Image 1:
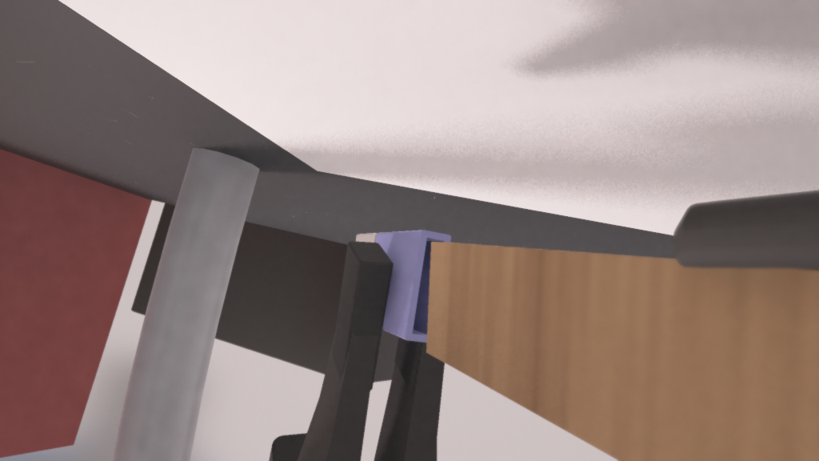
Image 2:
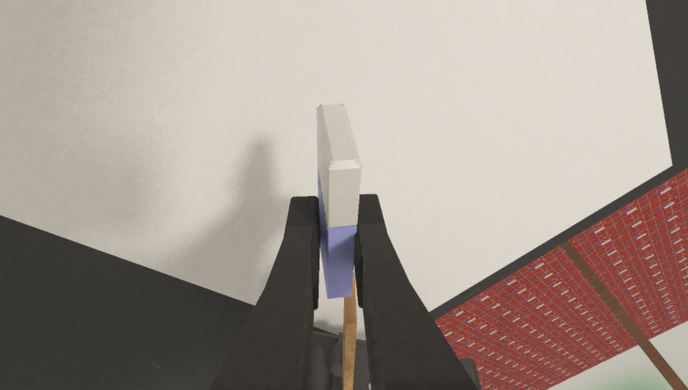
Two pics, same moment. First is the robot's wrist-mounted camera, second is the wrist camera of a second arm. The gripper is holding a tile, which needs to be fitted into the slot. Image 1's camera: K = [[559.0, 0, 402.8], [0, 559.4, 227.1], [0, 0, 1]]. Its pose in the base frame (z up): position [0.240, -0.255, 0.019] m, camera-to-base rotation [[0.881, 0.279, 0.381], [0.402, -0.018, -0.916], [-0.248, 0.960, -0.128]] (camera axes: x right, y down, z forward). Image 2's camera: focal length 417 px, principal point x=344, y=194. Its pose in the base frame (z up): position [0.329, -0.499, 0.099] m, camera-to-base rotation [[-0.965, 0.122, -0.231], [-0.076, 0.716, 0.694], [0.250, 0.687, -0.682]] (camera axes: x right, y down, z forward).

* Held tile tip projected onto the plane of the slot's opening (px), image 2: x=352, y=266

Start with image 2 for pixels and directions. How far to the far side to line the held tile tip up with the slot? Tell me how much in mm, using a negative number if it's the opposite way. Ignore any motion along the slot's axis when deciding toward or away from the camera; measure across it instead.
0.4

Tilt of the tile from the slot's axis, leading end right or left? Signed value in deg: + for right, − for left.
-1

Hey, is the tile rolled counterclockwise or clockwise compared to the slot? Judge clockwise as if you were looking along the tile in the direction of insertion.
Counterclockwise
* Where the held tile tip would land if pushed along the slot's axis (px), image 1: x=403, y=289

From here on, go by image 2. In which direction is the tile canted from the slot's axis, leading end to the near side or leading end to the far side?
Far side

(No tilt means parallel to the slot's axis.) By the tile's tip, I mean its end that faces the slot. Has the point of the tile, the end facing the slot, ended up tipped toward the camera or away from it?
Away from it
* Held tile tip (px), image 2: x=350, y=296
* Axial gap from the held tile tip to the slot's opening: 19.7 mm
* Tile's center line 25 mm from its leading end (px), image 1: x=497, y=315
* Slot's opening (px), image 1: x=428, y=286
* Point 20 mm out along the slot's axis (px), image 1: x=466, y=293
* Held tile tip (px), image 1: x=437, y=296
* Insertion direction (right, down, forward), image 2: [0.03, -0.71, -0.70]
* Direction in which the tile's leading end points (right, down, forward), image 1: [-0.34, -0.01, 0.94]

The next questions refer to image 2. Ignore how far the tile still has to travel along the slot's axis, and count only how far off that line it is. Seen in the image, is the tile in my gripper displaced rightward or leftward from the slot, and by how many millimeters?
Rightward, 6.6 mm

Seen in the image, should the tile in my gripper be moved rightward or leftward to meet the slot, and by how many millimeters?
Leftward, 6.6 mm

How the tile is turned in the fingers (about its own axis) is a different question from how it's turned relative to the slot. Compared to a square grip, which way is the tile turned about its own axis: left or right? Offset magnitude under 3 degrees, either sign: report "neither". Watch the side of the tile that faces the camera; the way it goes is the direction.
Right
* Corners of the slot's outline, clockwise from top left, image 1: x=427, y=237, x=444, y=240, x=430, y=335, x=412, y=333
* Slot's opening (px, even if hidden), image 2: x=334, y=264
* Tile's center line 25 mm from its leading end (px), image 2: x=349, y=330

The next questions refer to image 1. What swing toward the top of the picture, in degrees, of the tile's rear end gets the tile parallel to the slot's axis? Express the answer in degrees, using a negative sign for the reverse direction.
2

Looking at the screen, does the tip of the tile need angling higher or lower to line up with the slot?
Lower
